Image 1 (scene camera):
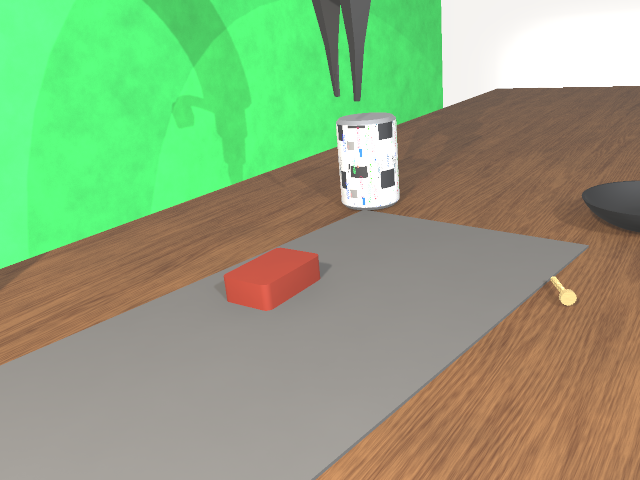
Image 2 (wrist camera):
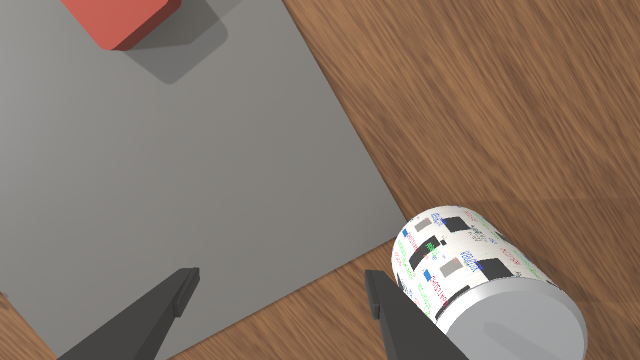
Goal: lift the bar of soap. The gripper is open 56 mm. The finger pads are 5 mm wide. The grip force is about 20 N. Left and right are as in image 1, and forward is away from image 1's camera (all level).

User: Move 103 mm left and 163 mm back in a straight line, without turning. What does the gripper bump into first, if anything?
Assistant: Nothing
